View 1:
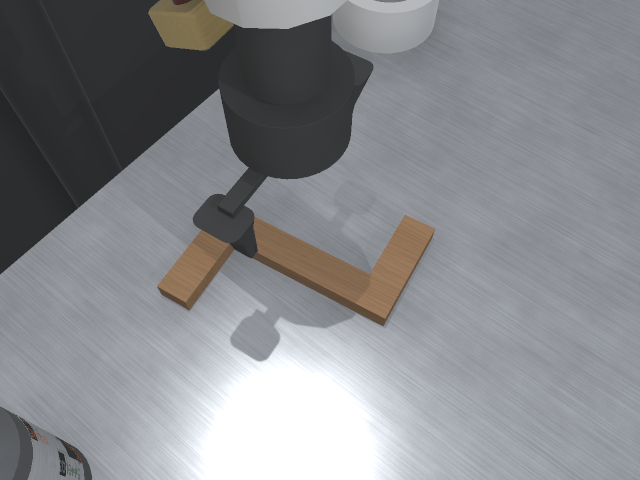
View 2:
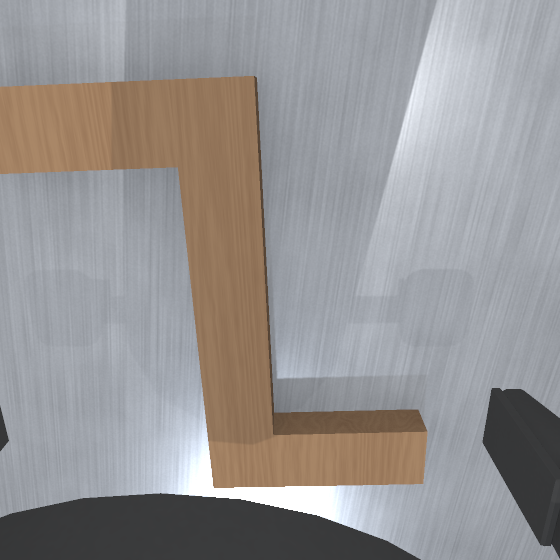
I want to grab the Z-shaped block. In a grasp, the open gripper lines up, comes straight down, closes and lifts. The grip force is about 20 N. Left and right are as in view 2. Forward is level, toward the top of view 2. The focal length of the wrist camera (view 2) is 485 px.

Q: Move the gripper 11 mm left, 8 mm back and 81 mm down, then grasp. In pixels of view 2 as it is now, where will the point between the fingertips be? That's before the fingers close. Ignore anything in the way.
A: (232, 302)

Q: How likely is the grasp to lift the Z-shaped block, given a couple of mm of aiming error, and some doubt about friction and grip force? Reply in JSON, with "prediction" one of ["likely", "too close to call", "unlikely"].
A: {"prediction": "likely"}
